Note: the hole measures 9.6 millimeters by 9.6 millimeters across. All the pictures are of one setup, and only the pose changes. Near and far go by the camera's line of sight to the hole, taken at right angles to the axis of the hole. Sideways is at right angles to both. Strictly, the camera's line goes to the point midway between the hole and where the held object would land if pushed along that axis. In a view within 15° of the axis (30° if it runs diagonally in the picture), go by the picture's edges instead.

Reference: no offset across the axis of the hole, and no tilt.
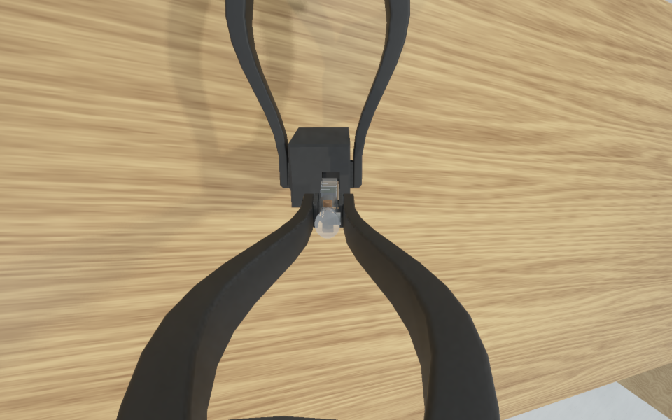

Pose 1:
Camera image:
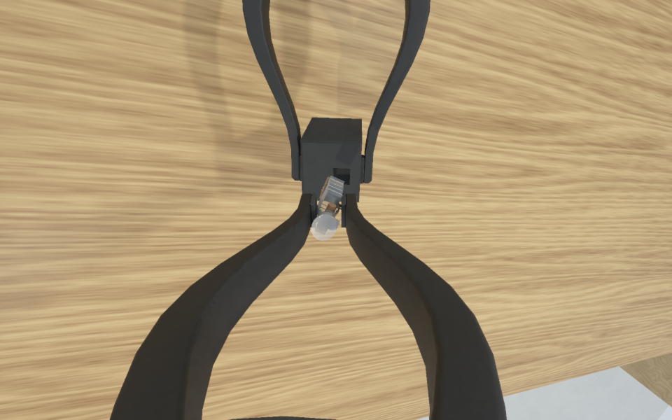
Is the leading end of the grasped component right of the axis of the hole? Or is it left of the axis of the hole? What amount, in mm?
left, 4 mm

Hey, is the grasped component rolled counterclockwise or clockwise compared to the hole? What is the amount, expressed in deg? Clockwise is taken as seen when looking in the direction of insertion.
clockwise, 23°

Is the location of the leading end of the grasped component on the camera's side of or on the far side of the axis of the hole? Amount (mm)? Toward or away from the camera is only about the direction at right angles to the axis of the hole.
camera's side, 1 mm

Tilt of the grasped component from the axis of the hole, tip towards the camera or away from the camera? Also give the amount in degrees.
away, 1°

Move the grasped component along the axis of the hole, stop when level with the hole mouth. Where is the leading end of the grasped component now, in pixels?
[334, 173]

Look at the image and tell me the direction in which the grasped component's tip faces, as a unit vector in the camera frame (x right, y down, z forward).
[0.07, -0.44, 0.90]

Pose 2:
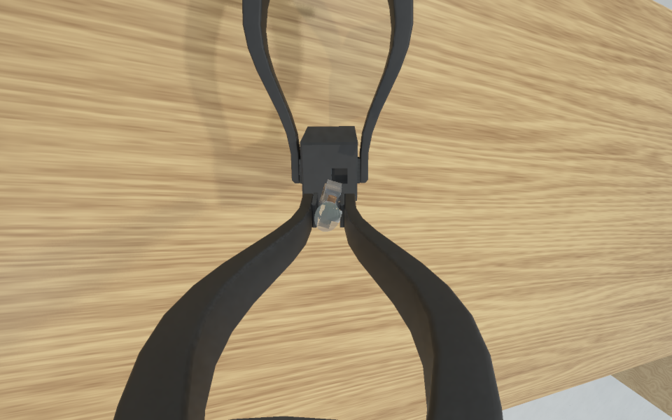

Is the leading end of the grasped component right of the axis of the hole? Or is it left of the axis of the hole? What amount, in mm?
left, 4 mm

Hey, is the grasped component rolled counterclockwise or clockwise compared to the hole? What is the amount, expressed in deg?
clockwise, 17°

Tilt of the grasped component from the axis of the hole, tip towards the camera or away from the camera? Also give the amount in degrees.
away, 8°

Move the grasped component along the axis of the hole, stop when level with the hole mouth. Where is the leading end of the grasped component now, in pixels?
[332, 176]

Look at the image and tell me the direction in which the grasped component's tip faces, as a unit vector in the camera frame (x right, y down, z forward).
[0.02, -0.26, 0.96]

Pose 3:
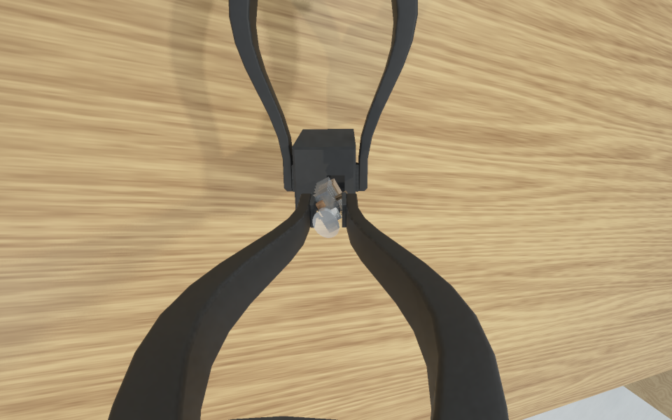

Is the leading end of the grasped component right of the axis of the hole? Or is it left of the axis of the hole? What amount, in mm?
left, 2 mm

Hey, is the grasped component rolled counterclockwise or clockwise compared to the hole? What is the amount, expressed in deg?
counterclockwise, 29°

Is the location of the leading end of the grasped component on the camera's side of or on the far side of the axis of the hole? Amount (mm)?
0 mm

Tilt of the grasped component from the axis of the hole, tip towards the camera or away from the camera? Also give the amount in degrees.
0°

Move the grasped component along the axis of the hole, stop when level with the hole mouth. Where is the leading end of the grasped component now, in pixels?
[331, 183]

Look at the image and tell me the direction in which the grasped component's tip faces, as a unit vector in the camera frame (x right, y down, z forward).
[0.03, -0.38, 0.92]

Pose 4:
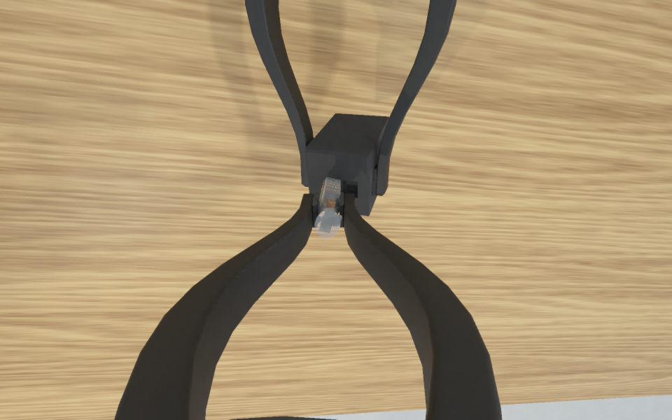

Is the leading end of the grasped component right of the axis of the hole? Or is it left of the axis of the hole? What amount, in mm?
left, 8 mm

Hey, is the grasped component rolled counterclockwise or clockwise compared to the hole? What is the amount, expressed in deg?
clockwise, 14°

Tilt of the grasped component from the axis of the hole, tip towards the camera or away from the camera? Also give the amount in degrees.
away, 18°

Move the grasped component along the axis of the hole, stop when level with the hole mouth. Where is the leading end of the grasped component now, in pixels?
[332, 186]

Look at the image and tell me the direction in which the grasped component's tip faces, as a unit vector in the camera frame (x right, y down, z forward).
[0.01, -0.38, 0.92]

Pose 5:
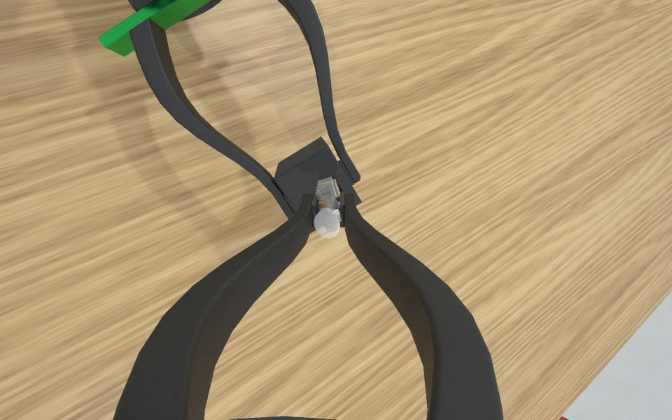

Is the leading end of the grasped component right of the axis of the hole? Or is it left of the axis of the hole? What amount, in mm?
left, 1 mm

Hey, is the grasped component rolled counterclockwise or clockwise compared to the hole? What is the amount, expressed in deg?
clockwise, 12°

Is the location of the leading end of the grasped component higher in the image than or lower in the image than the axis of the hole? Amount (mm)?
higher, 1 mm

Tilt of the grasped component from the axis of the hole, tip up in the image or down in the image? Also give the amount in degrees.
up, 6°

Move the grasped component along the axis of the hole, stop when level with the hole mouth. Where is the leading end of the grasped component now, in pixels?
[328, 186]

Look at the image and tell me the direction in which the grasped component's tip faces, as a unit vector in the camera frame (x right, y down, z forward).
[0.01, -0.38, 0.92]

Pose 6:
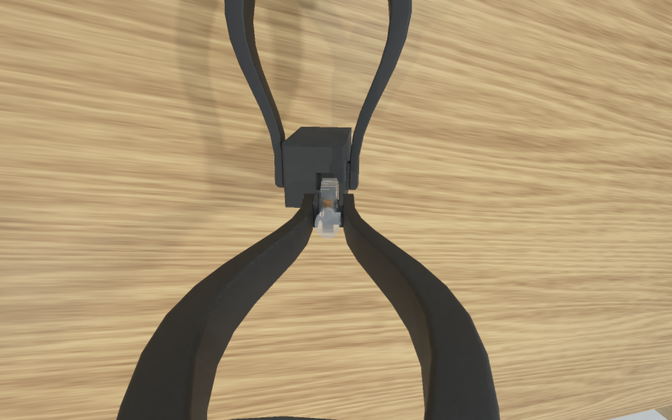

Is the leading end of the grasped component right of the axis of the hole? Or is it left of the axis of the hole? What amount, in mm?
right, 4 mm

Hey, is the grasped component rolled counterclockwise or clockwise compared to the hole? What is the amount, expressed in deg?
counterclockwise, 1°

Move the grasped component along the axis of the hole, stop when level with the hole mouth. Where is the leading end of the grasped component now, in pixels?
[332, 183]

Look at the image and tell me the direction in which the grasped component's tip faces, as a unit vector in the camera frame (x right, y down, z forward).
[0.01, -0.38, 0.92]

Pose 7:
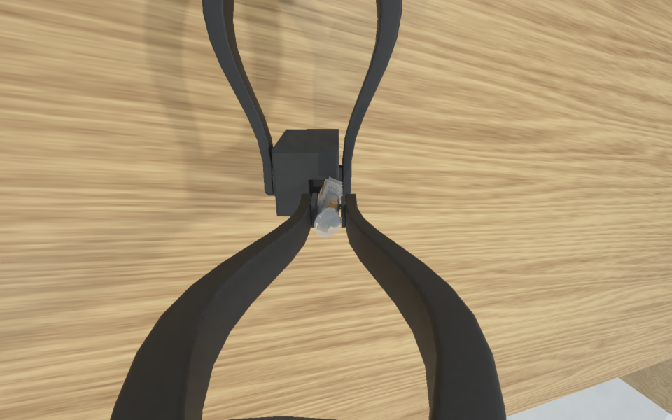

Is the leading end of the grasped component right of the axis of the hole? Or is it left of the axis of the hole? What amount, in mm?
right, 6 mm

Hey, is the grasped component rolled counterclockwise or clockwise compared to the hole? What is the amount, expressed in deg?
clockwise, 24°

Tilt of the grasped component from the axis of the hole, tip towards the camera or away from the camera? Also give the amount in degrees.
away, 2°

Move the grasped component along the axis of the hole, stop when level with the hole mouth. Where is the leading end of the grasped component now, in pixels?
[330, 188]

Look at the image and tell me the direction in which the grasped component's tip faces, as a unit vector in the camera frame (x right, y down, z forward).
[0.01, -0.38, 0.93]
